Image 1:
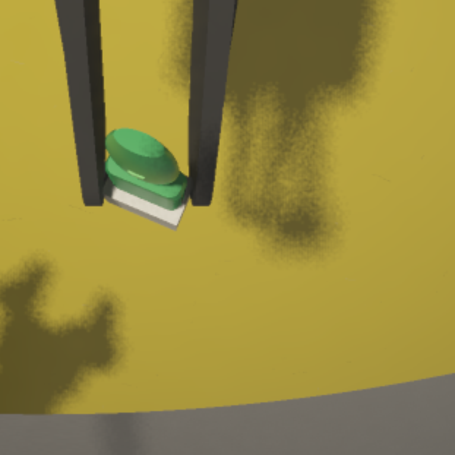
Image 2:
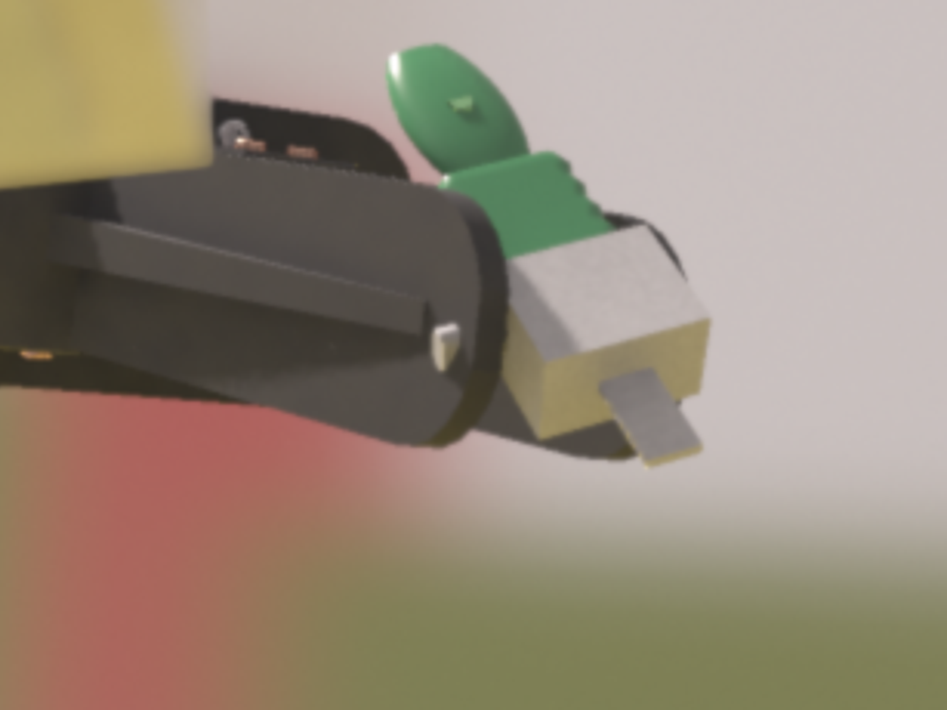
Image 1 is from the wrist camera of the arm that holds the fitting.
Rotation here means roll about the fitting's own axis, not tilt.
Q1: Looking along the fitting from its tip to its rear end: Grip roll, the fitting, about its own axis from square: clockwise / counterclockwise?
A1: Counterclockwise
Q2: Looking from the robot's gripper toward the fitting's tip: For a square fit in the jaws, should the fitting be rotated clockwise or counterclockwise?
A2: Counterclockwise
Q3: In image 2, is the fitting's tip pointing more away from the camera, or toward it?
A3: Toward
